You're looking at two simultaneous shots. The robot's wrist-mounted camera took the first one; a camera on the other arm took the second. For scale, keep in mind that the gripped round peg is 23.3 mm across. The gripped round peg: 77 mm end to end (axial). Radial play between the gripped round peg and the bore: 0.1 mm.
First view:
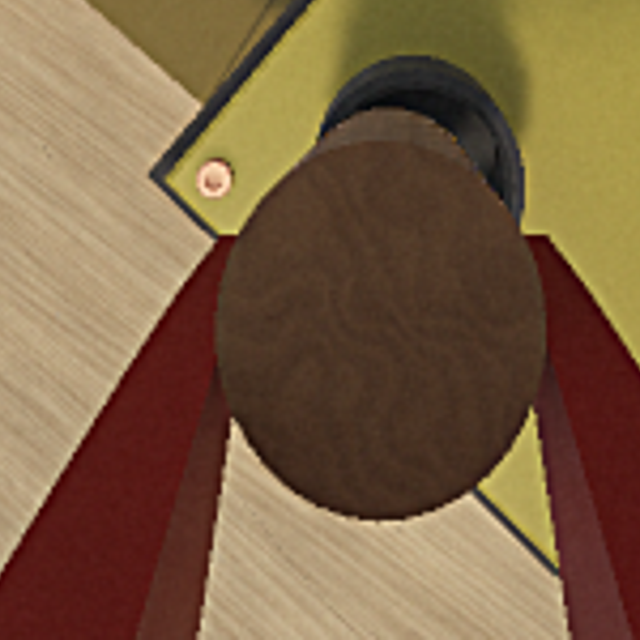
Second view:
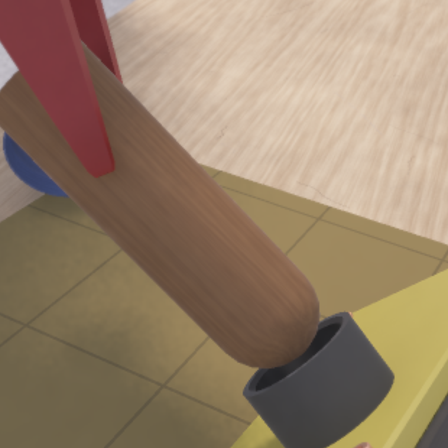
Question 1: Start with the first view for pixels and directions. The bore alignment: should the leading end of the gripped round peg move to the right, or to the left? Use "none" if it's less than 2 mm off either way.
Right

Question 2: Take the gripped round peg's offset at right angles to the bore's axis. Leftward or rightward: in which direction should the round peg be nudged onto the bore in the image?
Rightward

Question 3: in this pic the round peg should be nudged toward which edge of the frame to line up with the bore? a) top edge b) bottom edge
a

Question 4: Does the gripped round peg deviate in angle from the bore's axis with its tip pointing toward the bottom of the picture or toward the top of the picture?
Down

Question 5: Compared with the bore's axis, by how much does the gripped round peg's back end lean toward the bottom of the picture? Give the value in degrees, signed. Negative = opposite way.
-7
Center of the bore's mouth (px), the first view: [416, 185]
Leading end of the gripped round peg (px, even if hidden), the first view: [389, 200]
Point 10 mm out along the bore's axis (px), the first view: [418, 203]
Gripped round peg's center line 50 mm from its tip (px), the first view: [384, 261]
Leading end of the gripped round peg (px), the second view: [301, 351]
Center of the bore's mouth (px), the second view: [295, 352]
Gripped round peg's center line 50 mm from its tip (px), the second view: [133, 178]
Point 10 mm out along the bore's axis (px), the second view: [268, 316]
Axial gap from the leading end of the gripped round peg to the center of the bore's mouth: 0.4 mm
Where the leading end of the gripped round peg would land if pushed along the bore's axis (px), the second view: [303, 352]
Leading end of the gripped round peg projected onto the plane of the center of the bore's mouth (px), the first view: [389, 200]

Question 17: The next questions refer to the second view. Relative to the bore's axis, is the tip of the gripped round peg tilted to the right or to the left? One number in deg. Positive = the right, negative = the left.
7
